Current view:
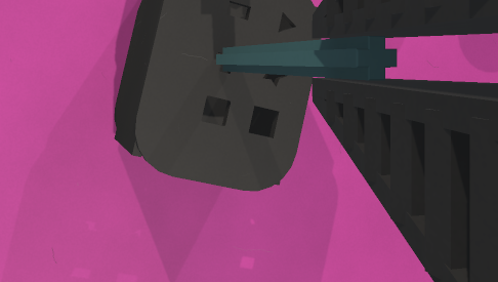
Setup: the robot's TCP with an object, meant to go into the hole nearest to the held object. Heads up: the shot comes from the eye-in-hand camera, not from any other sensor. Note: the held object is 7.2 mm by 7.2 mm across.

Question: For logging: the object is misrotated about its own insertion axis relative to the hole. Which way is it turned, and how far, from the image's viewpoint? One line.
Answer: counterclockwise 14 degrees
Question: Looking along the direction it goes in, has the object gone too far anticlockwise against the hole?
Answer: Yes
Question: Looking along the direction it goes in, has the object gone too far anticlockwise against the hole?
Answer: Yes
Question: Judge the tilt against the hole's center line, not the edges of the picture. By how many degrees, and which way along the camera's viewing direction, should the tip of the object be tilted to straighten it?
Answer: 4° toward the camera
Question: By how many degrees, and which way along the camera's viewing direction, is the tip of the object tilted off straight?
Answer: 4° away from the camera
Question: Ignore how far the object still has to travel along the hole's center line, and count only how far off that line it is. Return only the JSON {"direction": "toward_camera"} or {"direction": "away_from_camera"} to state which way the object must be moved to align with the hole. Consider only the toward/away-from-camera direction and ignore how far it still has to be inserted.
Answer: {"direction": "away_from_camera"}
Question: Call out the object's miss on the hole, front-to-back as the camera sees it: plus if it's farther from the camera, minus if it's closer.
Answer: -1.1 mm
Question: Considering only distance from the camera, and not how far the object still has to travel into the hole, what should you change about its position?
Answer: Move it farther from the camera
